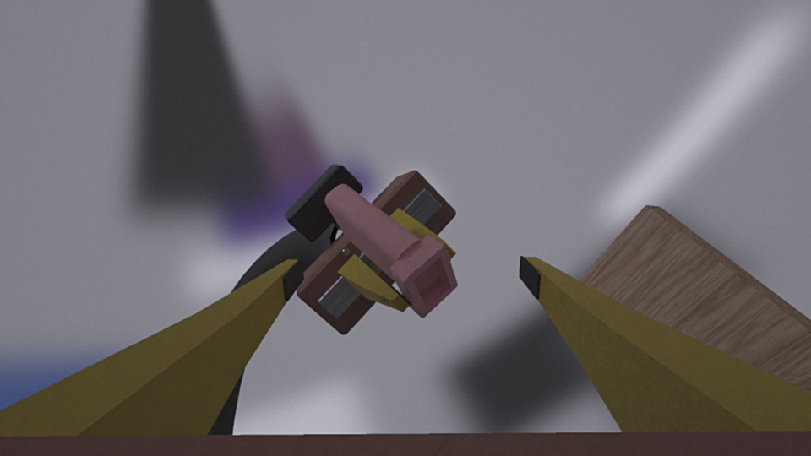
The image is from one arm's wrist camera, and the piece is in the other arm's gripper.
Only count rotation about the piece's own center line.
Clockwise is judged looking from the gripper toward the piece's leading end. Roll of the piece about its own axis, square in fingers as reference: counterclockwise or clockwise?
counterclockwise
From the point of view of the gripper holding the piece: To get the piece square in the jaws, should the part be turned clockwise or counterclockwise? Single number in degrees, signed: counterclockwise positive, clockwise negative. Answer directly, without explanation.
-10
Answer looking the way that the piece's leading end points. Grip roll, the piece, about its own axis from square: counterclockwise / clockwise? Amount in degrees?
10° counterclockwise
